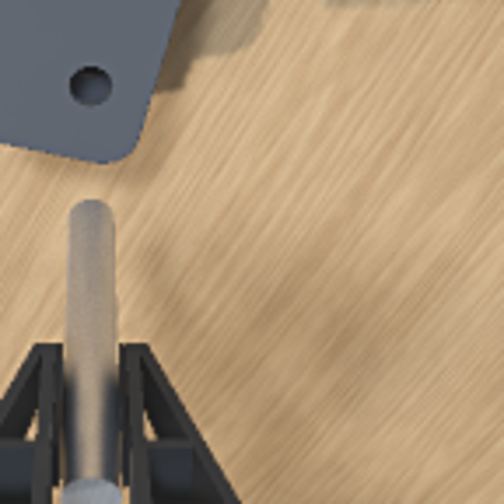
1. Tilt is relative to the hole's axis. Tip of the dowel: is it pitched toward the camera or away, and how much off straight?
Toward, 4°
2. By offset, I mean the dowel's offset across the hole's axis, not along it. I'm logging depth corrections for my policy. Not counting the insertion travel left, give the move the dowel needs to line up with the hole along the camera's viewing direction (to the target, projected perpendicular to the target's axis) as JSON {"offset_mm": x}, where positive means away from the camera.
{"offset_mm": -9.7}
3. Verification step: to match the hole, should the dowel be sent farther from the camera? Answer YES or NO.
NO
